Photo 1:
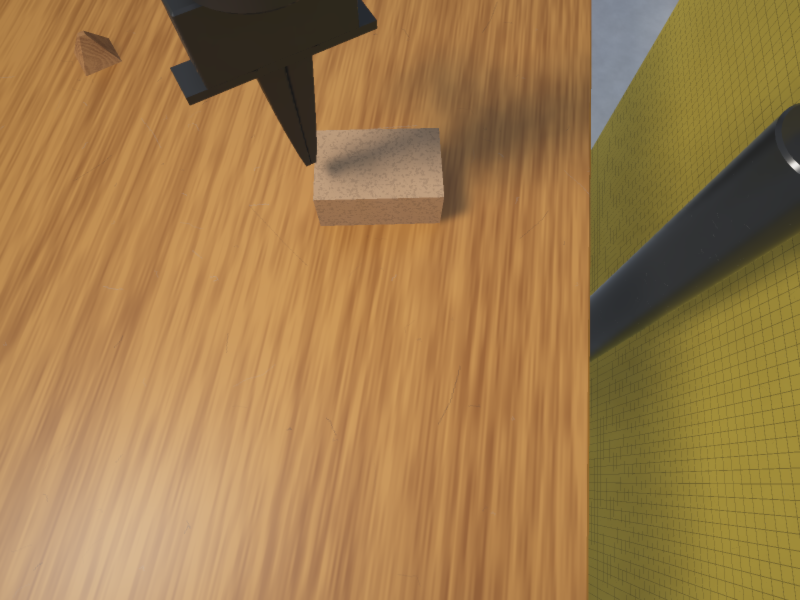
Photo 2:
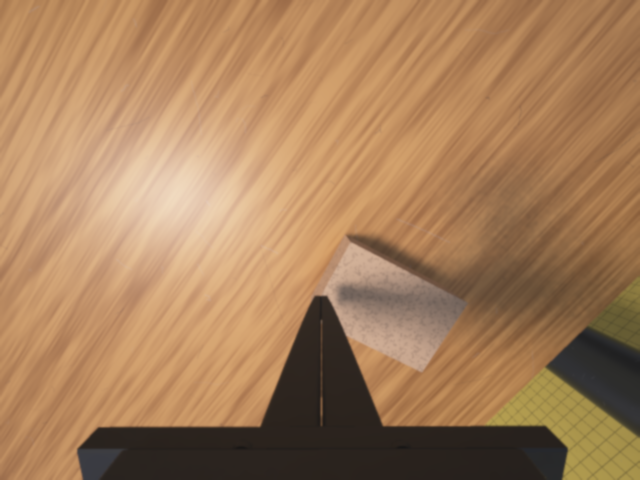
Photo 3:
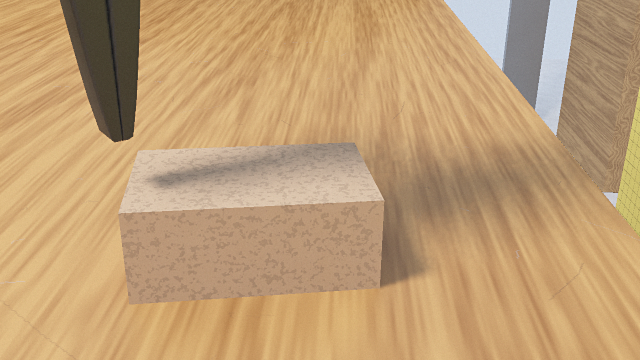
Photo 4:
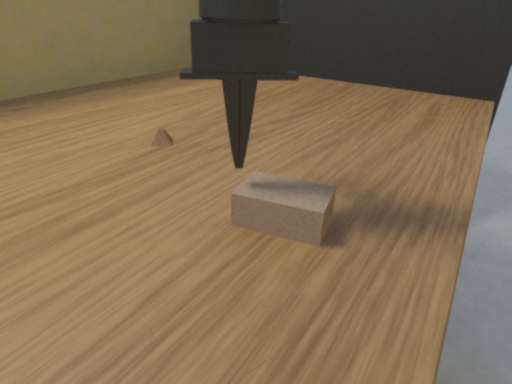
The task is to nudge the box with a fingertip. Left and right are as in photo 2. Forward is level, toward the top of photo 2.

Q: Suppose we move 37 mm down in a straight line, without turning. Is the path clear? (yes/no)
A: no
